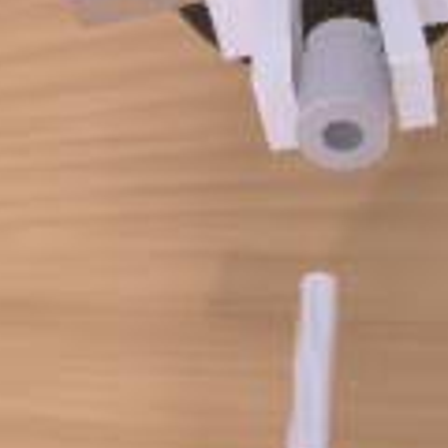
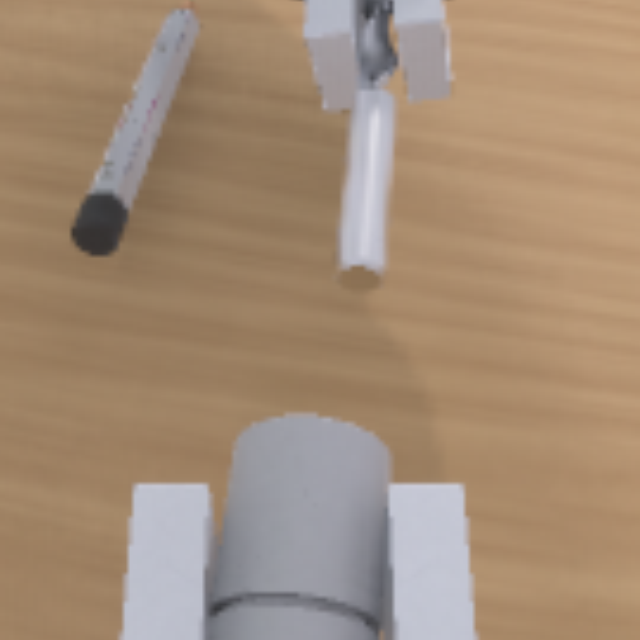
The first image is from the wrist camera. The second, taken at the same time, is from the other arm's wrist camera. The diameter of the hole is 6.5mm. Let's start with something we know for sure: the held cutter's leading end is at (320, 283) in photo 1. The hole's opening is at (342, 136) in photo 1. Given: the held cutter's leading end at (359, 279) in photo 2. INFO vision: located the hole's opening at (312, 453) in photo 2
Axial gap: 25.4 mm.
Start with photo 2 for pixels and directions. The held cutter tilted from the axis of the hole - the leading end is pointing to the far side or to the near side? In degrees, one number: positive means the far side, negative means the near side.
0
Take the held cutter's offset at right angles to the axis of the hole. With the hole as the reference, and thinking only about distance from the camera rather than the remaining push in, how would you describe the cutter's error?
Further from the camera than the target
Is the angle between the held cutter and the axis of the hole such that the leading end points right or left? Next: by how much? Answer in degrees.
0°
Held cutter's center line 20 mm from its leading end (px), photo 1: (311, 404)
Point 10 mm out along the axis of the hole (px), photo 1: (340, 180)
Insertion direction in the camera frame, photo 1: [0.07, -0.76, 0.65]
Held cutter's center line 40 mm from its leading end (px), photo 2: (378, 50)
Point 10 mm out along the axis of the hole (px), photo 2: (322, 366)
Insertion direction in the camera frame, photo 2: [-0.10, 0.74, -0.66]
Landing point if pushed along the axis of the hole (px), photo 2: (342, 479)
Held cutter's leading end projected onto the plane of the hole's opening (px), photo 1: (328, 161)
